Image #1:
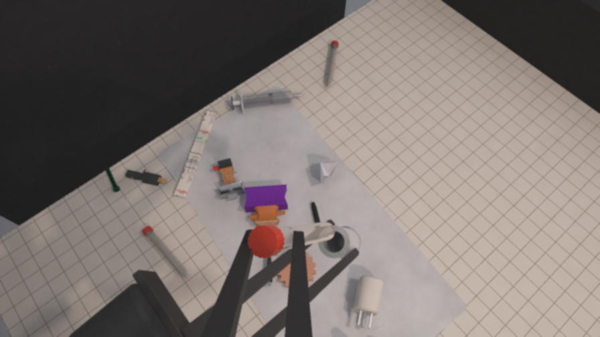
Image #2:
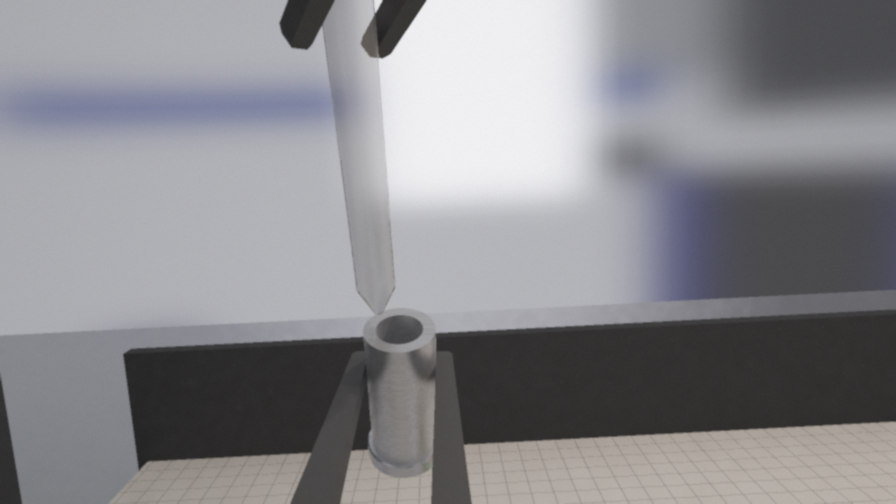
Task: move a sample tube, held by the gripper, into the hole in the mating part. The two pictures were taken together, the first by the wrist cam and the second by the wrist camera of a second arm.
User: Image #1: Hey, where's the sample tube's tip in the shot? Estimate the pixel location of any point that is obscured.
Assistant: (330, 230)
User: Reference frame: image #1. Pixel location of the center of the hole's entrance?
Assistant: (333, 241)
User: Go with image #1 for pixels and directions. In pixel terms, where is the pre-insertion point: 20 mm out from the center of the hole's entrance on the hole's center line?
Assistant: (327, 241)
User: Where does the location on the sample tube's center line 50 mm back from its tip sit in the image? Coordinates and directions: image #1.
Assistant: (300, 235)
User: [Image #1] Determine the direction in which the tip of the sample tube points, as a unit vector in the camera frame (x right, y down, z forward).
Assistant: [0.37, 0.09, 0.93]
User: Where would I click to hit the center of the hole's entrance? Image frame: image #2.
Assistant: (399, 329)
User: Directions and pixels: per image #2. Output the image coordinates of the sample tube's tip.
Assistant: (378, 311)
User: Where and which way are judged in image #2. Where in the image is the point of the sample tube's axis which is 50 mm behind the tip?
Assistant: (362, 149)
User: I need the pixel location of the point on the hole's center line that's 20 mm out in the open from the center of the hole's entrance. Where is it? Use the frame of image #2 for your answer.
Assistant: (396, 266)
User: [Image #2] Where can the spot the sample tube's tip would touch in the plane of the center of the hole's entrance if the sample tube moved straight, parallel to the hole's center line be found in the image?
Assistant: (379, 321)
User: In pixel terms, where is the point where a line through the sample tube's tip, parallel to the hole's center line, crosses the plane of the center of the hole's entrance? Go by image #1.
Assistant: (331, 230)
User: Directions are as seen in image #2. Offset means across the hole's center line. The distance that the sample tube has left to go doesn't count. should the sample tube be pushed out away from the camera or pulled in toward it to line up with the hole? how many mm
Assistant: pulled in toward the camera, 4.1 mm
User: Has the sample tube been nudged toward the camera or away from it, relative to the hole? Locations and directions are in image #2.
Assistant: Away from it
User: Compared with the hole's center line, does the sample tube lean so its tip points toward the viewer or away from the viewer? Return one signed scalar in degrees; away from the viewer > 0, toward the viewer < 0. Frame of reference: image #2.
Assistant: 8
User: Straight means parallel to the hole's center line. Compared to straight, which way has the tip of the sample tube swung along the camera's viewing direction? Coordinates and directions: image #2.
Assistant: Away from the camera
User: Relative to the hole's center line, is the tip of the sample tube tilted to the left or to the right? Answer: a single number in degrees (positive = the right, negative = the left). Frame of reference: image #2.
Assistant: 1
